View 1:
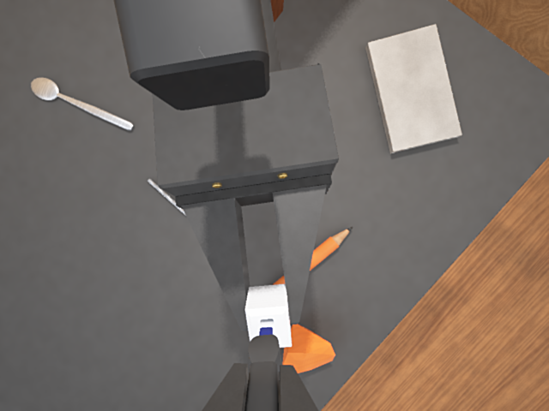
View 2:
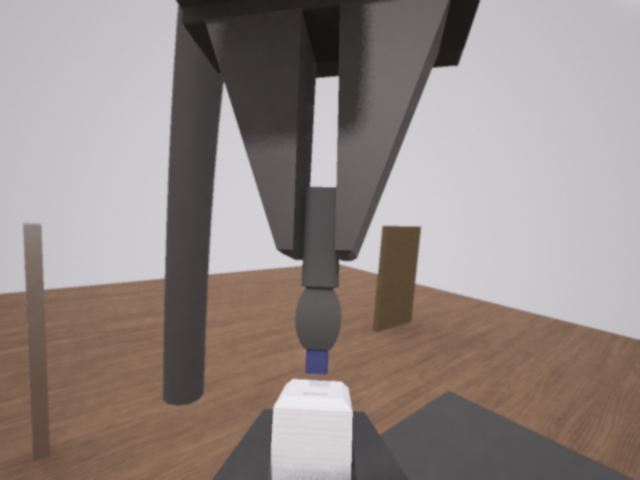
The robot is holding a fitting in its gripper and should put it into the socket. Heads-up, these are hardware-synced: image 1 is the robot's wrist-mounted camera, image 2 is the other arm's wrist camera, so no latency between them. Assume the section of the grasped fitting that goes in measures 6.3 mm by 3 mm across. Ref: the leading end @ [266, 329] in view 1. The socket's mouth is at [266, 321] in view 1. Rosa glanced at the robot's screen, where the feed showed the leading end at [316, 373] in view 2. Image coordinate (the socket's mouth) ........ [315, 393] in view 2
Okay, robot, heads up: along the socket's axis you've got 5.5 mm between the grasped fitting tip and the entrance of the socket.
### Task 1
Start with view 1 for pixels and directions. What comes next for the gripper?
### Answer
It's lined up and straight, so guide it straight in.
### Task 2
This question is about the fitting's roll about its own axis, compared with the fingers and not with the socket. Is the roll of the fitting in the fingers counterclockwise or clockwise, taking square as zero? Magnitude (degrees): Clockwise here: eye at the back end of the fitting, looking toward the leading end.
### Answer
Counterclockwise, 8°
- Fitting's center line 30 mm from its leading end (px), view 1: [263, 385]
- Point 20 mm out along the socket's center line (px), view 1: [265, 353]
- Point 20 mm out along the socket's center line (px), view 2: [318, 319]
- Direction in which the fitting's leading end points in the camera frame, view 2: [-0.04, 0.99, -0.15]
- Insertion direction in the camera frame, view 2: [-0.04, 0.99, -0.15]
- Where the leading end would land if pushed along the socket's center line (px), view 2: [315, 393]
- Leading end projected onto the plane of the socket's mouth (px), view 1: [266, 321]
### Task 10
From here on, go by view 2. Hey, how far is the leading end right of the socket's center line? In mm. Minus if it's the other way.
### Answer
0.1
